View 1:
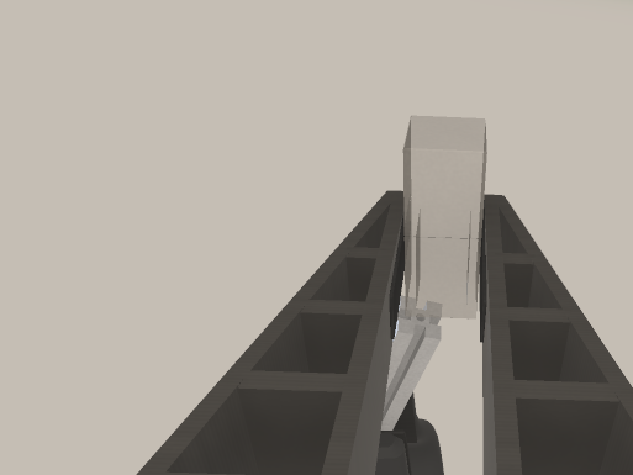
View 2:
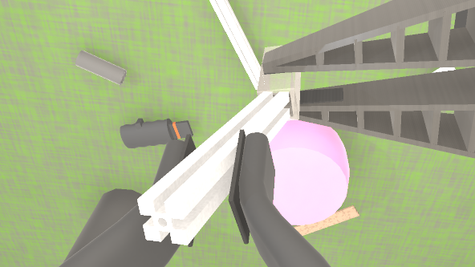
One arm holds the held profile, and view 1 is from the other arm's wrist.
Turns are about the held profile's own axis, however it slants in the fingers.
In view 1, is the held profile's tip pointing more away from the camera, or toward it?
toward

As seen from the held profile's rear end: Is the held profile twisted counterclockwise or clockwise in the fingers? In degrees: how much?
clockwise, 4°

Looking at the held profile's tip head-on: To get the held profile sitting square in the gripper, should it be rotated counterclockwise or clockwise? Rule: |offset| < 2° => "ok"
clockwise
